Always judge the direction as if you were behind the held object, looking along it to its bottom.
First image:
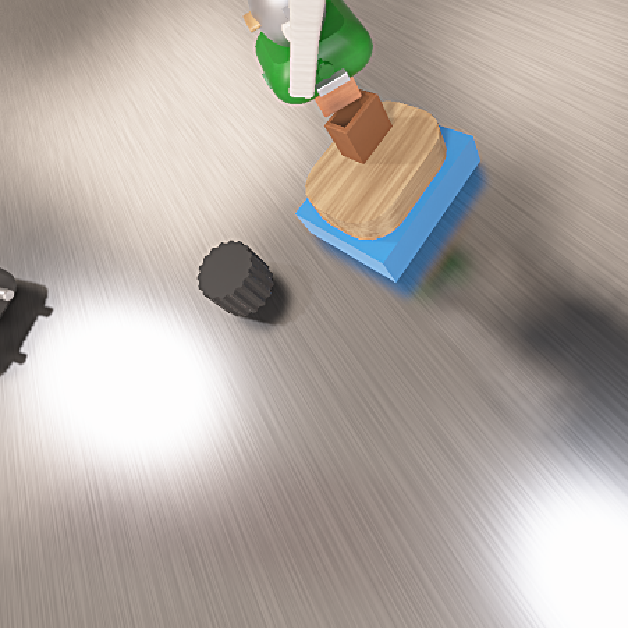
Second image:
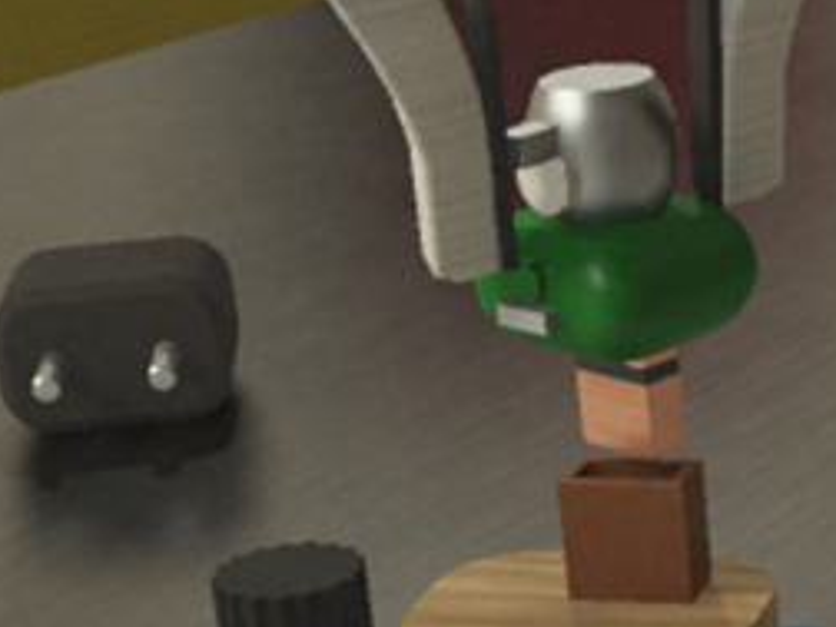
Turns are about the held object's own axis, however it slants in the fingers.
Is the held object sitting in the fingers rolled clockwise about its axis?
No
